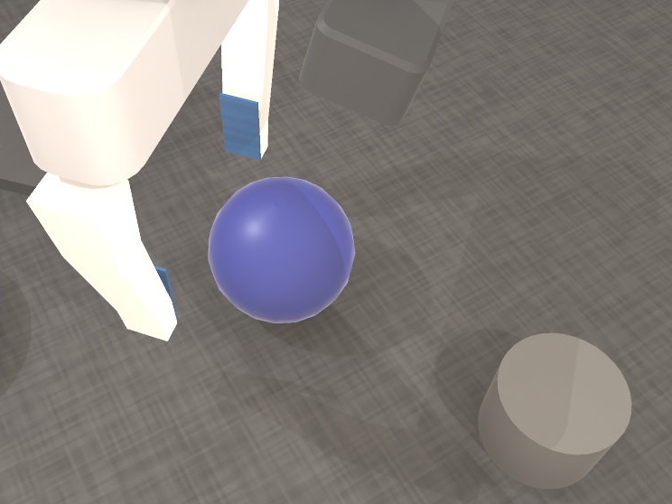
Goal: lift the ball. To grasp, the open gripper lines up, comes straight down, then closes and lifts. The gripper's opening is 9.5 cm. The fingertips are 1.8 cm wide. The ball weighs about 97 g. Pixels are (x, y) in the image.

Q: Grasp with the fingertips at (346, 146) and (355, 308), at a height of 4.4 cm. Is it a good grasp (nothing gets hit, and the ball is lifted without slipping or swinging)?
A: No.
